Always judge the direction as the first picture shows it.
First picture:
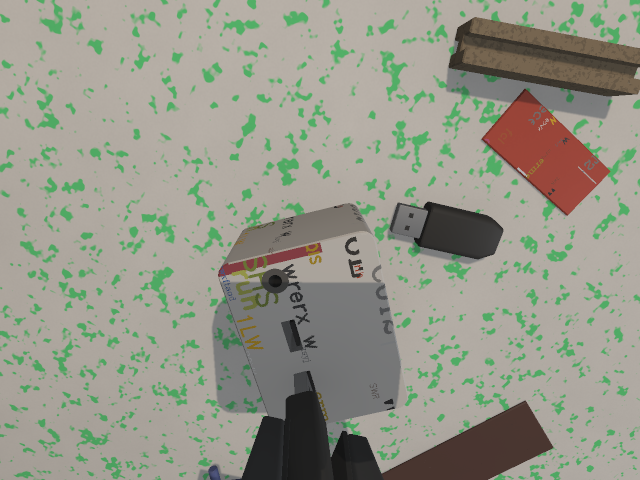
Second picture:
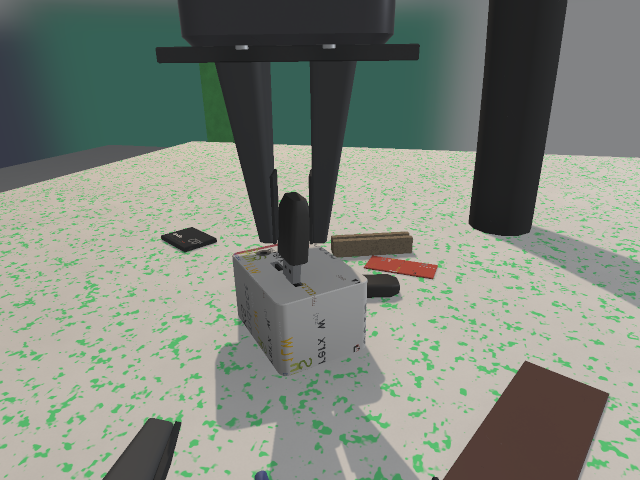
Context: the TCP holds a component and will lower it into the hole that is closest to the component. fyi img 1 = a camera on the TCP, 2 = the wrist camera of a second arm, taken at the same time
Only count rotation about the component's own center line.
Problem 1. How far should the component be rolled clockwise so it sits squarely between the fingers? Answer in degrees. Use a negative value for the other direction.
30.9
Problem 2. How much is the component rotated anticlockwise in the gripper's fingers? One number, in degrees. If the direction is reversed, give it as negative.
30.9
